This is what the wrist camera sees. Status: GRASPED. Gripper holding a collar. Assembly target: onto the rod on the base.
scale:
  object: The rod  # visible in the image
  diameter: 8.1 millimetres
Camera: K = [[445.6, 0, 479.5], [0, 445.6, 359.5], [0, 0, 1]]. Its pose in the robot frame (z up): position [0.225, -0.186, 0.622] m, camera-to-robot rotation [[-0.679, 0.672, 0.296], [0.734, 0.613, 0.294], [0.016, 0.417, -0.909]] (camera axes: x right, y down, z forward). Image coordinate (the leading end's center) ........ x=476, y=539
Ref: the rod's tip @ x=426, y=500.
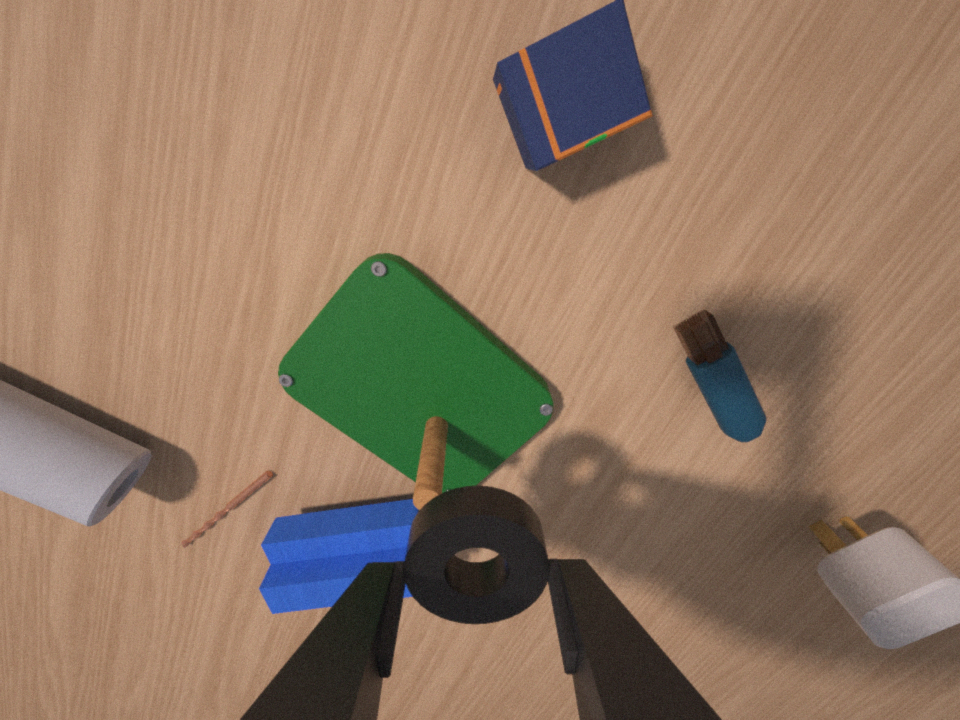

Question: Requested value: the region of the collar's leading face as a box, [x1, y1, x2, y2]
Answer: [409, 484, 542, 588]
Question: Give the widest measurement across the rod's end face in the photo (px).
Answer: 28
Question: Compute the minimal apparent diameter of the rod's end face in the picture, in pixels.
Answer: 22
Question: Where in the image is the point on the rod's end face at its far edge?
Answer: x=426, y=511
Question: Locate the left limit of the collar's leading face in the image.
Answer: x=409, y=536
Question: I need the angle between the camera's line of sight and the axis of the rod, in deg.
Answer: 42
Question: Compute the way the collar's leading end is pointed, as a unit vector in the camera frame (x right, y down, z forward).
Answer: [-0.02, -0.38, 0.93]
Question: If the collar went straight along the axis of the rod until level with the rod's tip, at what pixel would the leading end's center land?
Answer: x=475, y=487
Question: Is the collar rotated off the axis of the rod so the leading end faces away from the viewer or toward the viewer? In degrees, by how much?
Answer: 3° away
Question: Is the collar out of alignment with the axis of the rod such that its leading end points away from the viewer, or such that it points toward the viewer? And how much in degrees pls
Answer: 3° away
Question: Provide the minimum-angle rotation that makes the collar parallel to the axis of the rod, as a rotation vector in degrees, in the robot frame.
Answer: [-2, 2, 0]
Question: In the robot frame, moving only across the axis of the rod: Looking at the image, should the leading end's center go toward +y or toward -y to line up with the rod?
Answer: -y
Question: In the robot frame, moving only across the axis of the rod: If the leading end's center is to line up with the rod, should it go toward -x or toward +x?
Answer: +x
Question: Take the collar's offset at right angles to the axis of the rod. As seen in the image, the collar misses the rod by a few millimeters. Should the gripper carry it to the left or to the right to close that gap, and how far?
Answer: To the left, 14 mm
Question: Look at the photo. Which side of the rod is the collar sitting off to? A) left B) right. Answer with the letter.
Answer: B
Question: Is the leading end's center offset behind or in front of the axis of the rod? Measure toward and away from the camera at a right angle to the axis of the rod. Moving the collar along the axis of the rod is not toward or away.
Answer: In front
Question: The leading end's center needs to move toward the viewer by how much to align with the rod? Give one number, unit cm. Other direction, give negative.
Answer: -0.6
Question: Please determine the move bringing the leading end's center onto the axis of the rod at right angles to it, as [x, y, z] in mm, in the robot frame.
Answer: [13.0, -7.2, 0.0]
